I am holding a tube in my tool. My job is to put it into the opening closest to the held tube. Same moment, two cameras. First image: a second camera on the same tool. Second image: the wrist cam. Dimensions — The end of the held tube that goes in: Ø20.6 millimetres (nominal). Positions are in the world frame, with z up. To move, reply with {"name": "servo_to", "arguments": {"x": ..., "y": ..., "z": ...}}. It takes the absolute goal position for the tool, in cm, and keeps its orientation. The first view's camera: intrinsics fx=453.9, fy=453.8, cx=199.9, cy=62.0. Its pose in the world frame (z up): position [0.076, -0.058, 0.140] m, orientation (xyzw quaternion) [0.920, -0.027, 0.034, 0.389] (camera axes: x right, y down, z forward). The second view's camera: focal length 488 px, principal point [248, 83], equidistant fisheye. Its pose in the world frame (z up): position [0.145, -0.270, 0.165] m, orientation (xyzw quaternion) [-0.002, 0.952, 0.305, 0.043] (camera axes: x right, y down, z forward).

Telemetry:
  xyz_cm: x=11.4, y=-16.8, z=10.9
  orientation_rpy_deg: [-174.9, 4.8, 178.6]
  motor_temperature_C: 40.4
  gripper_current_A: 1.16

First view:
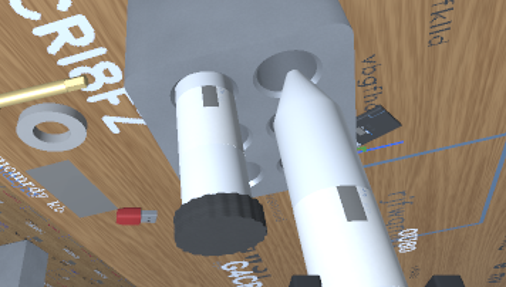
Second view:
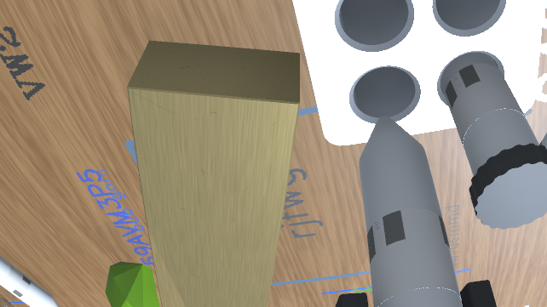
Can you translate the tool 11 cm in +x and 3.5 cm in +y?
{"name": "servo_to", "arguments": {"x": 22.4, "y": -13.3, "z": 10.9}}
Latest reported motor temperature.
40.4 C
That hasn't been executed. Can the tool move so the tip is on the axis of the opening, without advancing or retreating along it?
{"name": "servo_to", "arguments": {"x": 11.4, "y": -17.4, "z": 10.9}}
